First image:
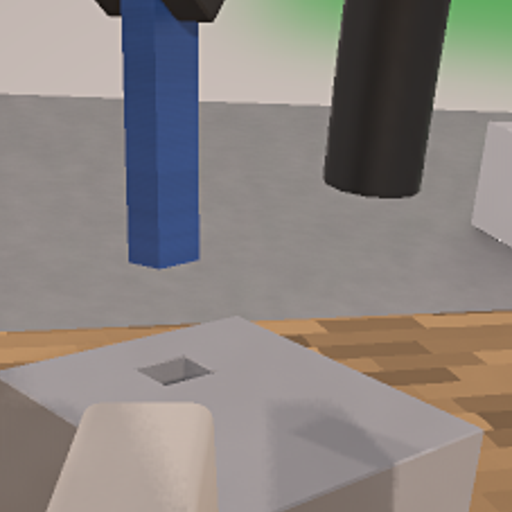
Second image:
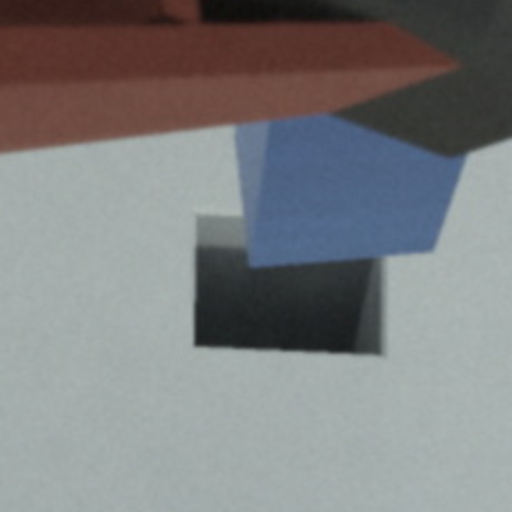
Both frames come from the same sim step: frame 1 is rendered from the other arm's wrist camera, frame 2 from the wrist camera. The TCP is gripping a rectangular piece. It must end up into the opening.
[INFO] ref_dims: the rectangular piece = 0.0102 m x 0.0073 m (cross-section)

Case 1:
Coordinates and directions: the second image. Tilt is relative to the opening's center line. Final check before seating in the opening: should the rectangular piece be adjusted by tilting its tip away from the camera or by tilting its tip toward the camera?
It should be adjusted by tilting its tip 6° toward the camera.
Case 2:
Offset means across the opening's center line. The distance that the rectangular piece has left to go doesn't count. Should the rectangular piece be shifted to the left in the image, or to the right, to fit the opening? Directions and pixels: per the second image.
It should be shifted to the left.
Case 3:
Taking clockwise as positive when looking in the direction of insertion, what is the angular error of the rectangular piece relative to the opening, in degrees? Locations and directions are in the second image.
-8°
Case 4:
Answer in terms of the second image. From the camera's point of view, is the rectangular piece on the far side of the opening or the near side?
The near side
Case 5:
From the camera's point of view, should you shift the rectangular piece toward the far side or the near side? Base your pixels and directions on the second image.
The far side
